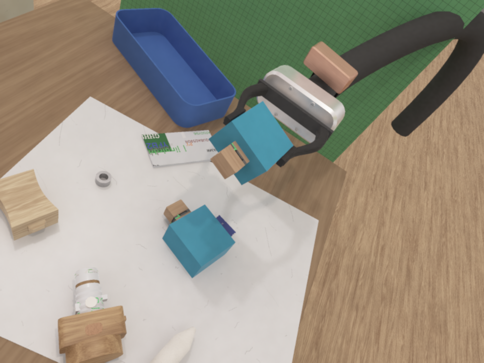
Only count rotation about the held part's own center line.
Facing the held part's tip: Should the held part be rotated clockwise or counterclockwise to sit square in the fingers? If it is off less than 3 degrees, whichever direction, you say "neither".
Counterclockwise
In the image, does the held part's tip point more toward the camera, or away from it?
Toward
